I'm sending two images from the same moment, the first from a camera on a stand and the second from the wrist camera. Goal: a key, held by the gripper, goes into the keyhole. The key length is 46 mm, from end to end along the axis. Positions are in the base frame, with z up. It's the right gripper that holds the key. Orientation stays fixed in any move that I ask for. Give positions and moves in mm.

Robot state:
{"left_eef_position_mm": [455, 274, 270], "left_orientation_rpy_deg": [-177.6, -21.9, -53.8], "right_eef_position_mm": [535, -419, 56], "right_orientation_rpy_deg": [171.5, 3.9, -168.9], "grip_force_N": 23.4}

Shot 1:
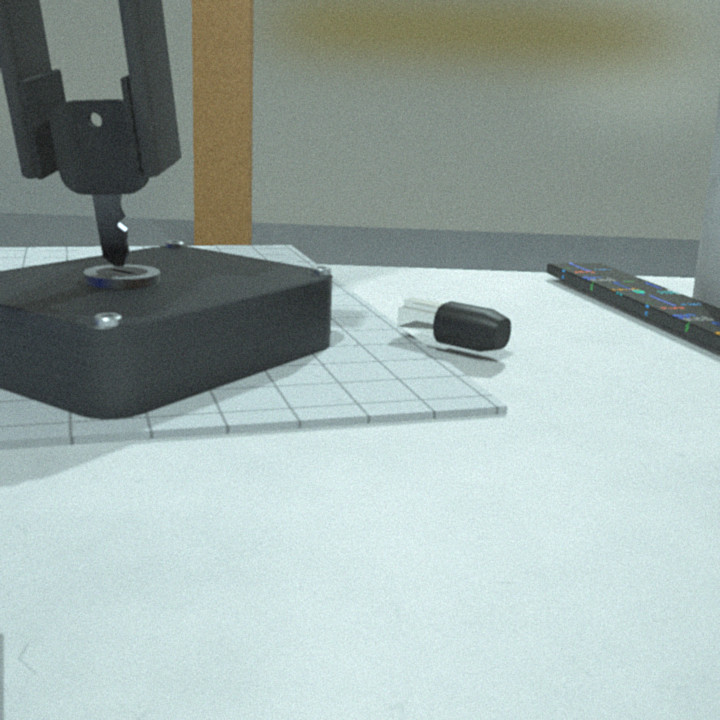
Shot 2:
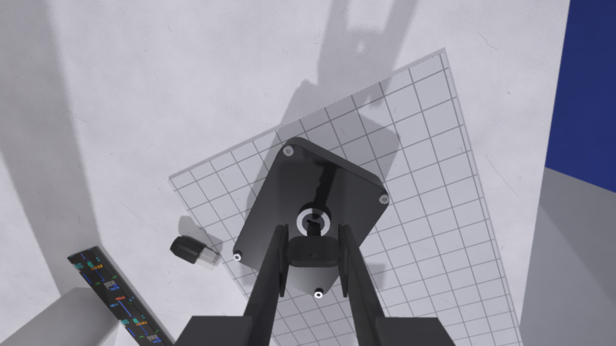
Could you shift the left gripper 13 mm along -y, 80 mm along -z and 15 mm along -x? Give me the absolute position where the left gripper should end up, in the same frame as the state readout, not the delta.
[440, 261, 190]
